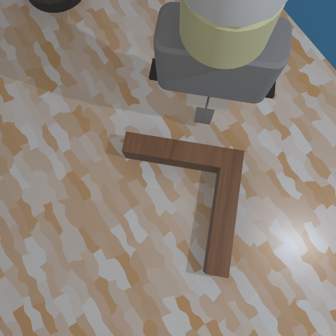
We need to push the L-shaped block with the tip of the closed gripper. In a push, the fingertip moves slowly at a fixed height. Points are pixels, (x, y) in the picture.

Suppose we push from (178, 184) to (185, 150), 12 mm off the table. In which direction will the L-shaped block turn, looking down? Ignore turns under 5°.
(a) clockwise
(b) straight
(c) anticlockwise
a
